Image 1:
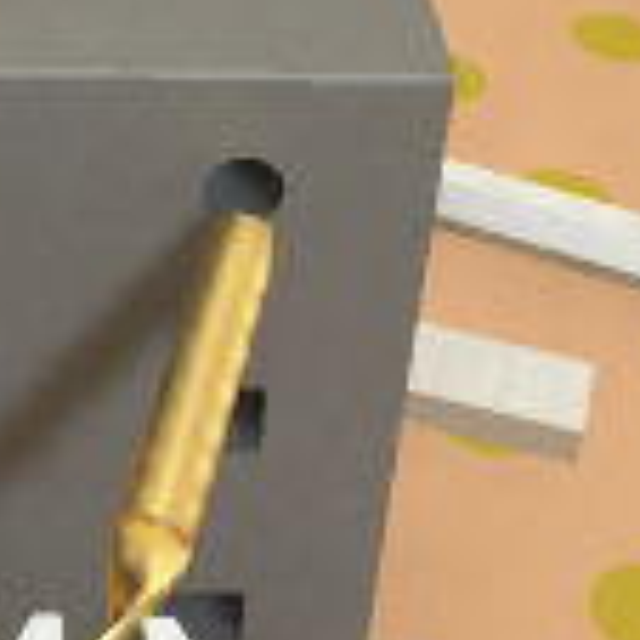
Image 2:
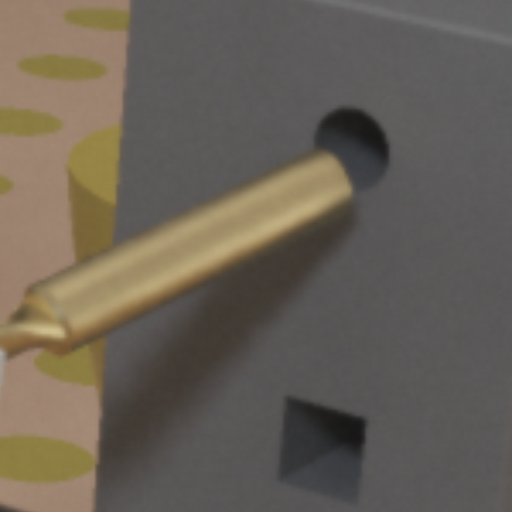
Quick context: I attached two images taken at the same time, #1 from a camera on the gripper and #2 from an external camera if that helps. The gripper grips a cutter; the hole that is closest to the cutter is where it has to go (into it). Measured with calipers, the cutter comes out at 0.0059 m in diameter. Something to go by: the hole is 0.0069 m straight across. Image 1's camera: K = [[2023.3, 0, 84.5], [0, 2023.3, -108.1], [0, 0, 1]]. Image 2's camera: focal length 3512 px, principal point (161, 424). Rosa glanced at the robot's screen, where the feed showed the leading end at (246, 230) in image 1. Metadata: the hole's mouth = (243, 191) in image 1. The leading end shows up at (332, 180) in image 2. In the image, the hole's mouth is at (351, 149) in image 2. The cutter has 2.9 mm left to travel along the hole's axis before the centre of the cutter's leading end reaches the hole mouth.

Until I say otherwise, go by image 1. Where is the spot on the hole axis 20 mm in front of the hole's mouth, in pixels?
(269, 356)

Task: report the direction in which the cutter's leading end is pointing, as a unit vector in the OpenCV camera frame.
[0.29, -0.66, 0.70]

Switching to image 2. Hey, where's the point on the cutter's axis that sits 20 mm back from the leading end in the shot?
(136, 276)

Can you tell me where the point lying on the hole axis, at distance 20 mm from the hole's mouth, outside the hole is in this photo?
(220, 205)

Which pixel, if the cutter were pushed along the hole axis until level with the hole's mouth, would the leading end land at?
(349, 172)

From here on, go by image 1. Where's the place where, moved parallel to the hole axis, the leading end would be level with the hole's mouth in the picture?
(242, 209)

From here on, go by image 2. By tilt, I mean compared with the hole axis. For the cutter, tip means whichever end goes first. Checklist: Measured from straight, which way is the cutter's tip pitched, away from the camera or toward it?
The tip is pitched 23° toward the camera.

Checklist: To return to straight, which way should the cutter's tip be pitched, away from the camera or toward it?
The tip should be pitched 23° away from the camera.

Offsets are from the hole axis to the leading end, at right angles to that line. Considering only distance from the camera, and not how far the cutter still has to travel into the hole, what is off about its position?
It is too far from the camera

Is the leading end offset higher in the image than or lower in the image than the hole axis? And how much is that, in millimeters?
1.6 mm lower

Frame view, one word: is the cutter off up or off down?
down

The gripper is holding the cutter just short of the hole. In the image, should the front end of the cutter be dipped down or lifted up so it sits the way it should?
down

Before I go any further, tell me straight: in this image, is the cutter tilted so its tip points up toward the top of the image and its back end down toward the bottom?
Yes

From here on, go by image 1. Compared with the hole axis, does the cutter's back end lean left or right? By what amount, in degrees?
20° left
